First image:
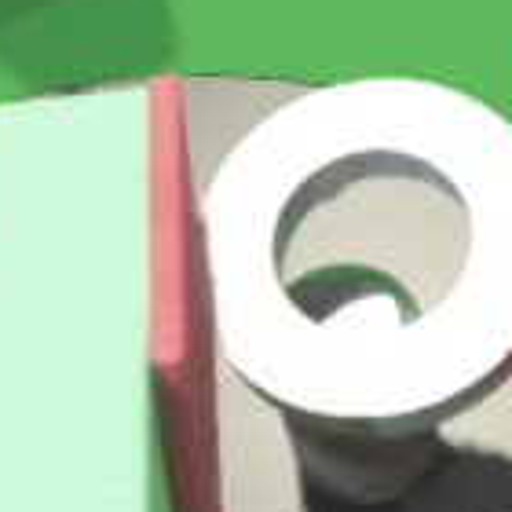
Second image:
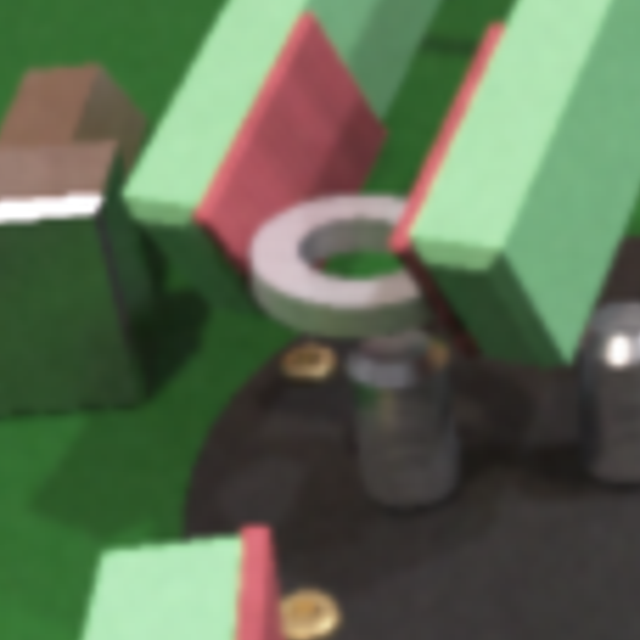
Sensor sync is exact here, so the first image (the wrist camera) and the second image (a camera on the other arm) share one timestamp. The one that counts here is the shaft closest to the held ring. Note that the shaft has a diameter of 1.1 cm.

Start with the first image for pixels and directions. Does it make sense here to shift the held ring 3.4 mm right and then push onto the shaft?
Not yet. That move goes the wrong way. Swing the held ring's rear end 5° right, pivoting on its lower end. Move the held ring 3.4 mm left. Then slide it straight on.
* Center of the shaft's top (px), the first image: (340, 326)
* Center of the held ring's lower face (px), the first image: (382, 267)
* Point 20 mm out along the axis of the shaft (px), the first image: (305, 178)
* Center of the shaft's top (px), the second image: (395, 345)
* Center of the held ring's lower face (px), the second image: (359, 281)
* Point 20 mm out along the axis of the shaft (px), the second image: (374, 178)
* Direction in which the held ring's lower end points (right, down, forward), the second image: [-0.02, 0.80, 0.60]
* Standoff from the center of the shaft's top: 7.3 mm
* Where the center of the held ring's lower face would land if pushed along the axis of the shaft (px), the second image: (367, 339)
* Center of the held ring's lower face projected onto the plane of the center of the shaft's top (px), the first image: (391, 317)
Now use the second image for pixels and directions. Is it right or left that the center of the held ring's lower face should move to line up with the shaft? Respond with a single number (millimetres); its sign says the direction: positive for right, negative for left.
2.9
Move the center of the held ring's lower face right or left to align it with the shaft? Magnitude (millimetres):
2.9 mm right
